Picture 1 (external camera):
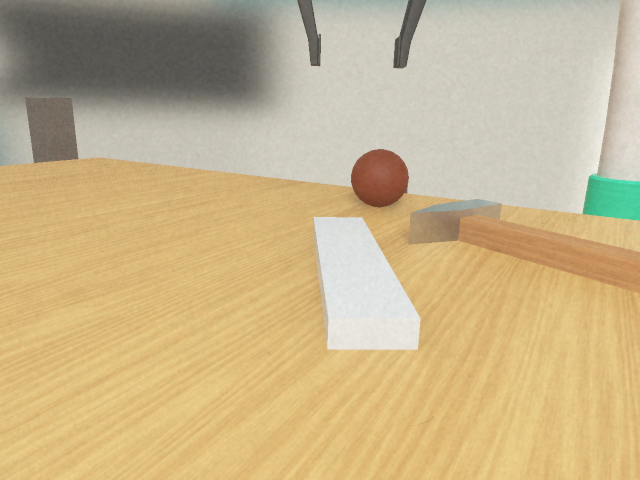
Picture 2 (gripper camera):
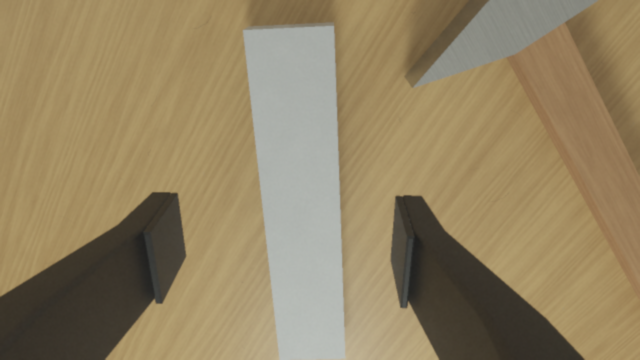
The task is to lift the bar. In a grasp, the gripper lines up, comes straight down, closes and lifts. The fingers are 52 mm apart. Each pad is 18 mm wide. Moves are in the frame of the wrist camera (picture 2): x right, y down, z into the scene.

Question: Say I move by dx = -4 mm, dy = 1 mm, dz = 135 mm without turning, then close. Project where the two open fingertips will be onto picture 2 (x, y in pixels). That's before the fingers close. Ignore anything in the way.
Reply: [249, 203] and [345, 204]

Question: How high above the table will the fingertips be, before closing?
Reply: 9 mm

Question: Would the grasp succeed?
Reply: Yes.
